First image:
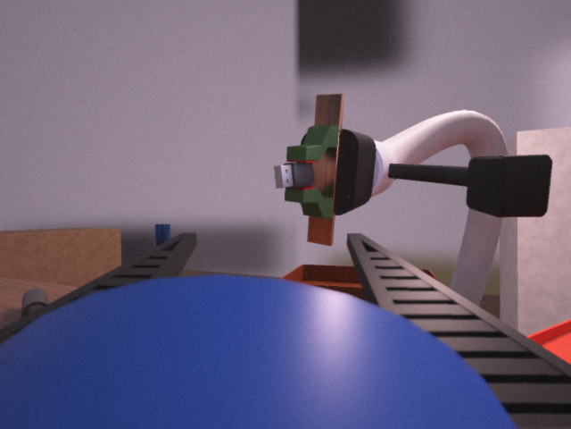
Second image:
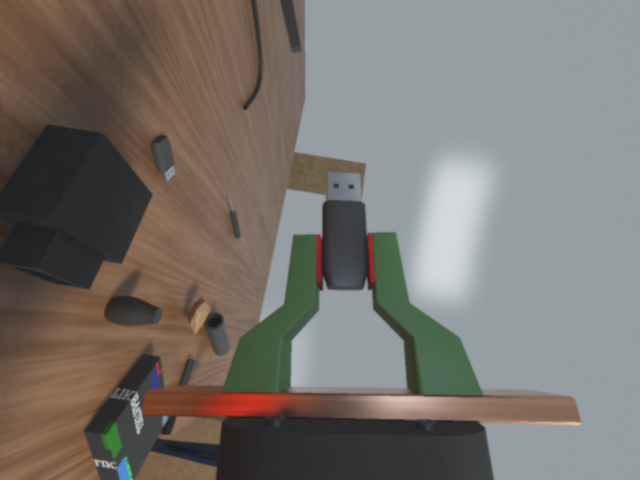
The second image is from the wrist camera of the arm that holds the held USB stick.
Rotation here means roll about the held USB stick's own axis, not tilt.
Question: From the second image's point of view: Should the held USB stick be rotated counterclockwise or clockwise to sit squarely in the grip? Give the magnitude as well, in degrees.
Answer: Counterclockwise, 10°
